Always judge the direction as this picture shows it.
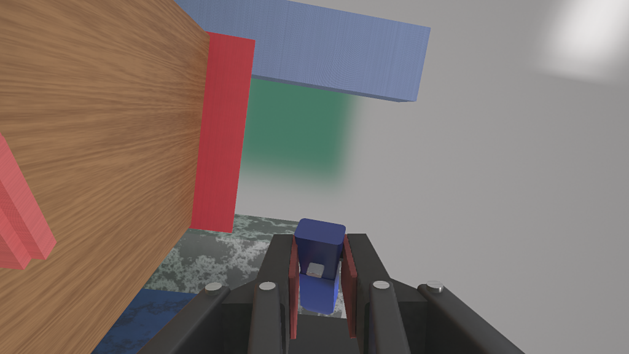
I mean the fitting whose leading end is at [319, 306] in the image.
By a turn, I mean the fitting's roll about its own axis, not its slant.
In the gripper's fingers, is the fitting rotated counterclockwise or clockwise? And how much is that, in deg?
clockwise, 15.5°

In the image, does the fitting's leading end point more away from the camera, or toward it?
away
